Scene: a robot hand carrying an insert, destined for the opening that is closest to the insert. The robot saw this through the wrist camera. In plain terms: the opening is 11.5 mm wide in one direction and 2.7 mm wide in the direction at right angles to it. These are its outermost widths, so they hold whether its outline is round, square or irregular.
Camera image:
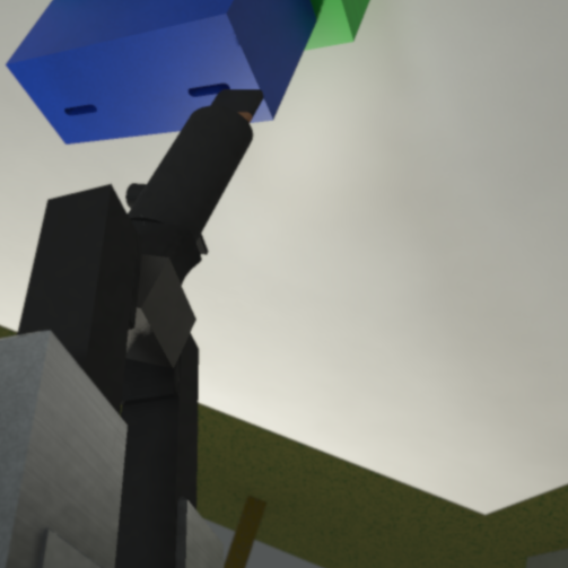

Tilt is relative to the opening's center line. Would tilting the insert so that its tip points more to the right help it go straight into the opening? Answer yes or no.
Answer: no
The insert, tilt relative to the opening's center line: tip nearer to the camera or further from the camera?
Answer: Further
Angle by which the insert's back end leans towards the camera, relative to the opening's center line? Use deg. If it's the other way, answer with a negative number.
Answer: 3.4
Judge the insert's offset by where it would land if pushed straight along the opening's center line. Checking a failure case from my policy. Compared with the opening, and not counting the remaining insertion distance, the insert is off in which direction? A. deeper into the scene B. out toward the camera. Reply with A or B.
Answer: B
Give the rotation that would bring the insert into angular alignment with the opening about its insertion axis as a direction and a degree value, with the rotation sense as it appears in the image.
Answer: anticlockwise 7.8 deg
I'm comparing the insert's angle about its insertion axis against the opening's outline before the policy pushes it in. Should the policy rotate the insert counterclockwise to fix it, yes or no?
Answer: Yes.
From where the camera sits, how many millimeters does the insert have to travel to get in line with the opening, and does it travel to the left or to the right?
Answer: 6.9 mm, to the left
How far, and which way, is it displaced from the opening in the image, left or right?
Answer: 6.9 mm right
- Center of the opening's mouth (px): (208,90)
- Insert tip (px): (242,93)
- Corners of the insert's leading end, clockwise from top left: (220,89), (261,88), (263,97), (223,97)
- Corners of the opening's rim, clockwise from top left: (186,88), (227,82), (231,91), (191,97)
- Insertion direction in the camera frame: [0.37, -0.83, 0.42]
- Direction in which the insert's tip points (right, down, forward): [0.40, -0.78, 0.48]
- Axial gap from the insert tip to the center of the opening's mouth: 6.5 mm
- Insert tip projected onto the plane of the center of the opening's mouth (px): (251,73)
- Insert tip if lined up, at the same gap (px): (198,109)
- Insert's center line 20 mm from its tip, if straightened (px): (209,160)
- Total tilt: 4.9°
